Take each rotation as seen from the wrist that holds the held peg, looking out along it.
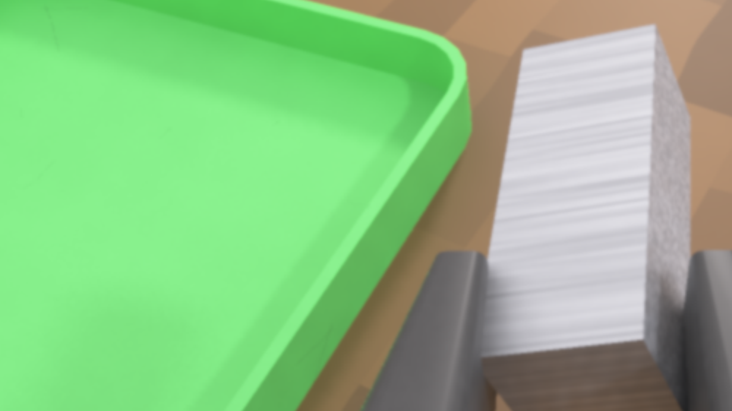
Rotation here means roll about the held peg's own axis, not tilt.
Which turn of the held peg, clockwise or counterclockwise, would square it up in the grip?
Clockwise
